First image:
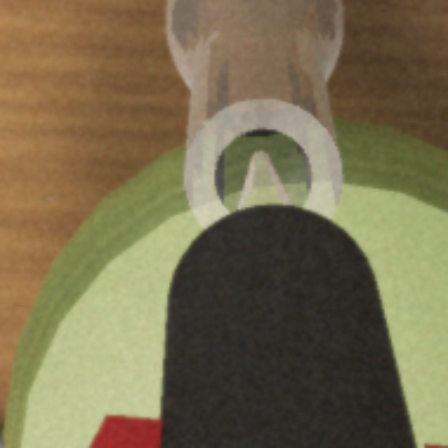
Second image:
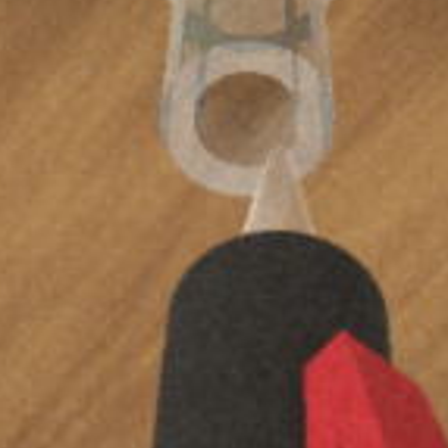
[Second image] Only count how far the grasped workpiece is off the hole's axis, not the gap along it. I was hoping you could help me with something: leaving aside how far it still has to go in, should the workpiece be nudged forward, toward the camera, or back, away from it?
forward
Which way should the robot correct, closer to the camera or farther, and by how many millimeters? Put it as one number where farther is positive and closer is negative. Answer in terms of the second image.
-1.8 mm
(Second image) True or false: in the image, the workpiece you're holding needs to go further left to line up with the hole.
True
